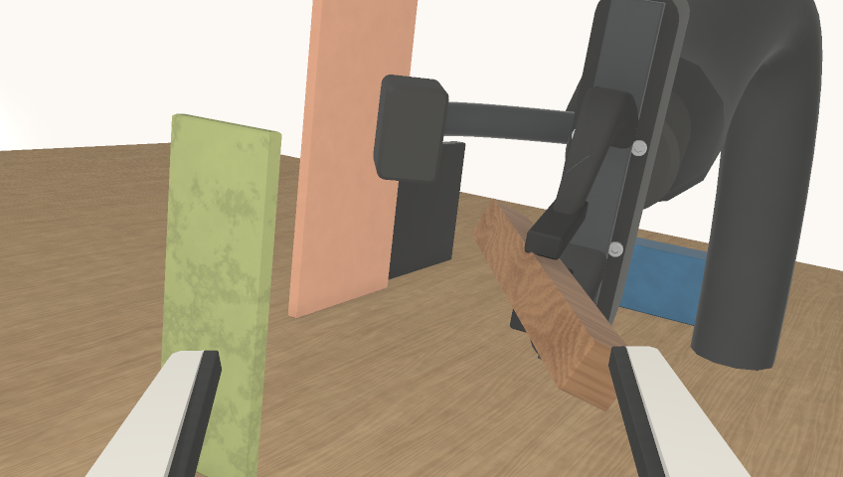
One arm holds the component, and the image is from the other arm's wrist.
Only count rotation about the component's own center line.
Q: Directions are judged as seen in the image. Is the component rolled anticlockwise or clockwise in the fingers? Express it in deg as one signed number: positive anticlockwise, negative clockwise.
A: -24

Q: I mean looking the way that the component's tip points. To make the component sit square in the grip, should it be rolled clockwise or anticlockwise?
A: clockwise

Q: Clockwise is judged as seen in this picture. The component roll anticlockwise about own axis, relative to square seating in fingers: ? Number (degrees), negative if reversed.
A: -24

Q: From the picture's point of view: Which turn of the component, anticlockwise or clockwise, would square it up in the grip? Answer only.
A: anticlockwise
